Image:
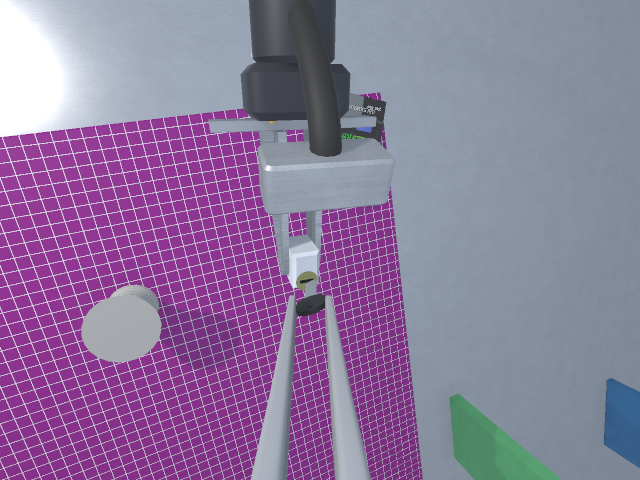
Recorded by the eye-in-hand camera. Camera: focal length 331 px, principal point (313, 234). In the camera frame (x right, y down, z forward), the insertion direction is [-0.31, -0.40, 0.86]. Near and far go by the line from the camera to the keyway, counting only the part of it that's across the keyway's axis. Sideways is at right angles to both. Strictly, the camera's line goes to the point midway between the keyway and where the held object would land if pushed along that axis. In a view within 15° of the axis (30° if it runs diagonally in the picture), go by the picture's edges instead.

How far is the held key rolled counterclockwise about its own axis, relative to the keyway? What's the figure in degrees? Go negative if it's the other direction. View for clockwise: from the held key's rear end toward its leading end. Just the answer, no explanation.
18

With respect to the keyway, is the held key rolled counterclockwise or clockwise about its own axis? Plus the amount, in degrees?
Counterclockwise, 18°

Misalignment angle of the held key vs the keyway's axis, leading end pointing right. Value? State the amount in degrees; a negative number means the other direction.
12

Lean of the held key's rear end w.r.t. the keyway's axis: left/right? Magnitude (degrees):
Left, 12°

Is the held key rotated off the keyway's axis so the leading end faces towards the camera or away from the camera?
Away

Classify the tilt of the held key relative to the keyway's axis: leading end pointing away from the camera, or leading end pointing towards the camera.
Away
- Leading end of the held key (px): (312, 281)
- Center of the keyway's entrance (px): (306, 281)
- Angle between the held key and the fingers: 11°
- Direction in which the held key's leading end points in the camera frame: [0.02, -0.23, 0.97]
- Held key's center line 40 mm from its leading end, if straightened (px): (334, 318)
